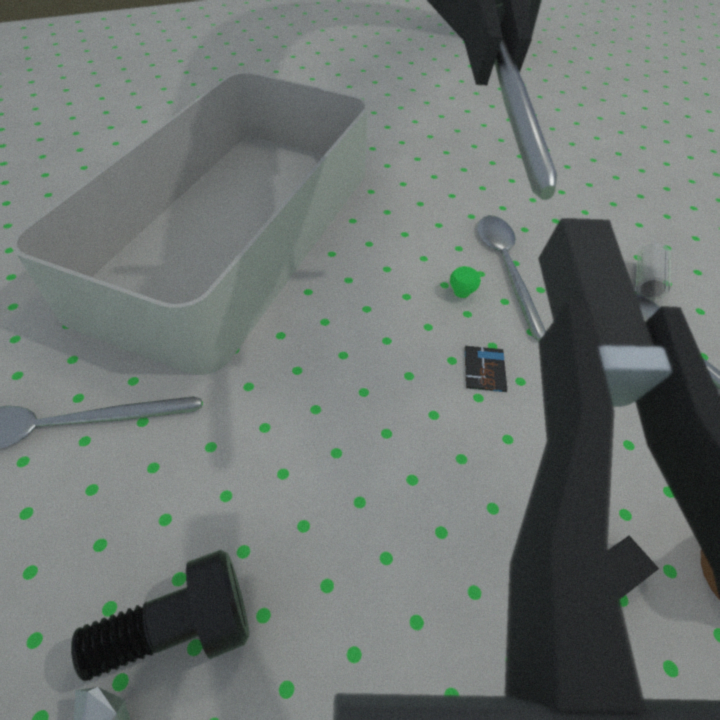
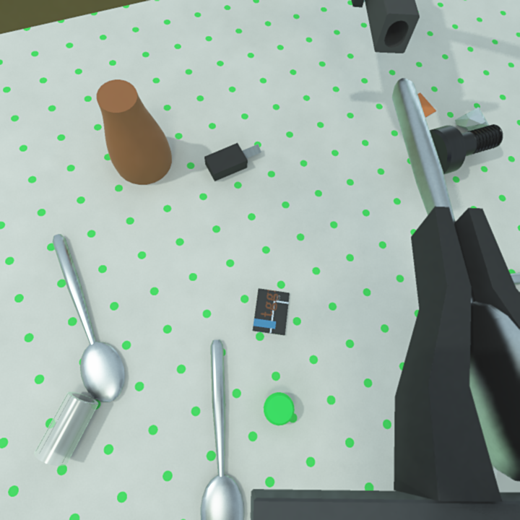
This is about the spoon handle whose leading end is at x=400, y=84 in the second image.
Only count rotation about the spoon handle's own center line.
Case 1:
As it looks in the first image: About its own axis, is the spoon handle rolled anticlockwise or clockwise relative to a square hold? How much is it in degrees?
Anticlockwise, 11.1°
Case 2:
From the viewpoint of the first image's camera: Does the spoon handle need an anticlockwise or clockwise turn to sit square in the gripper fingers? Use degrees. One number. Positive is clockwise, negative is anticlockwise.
11.1
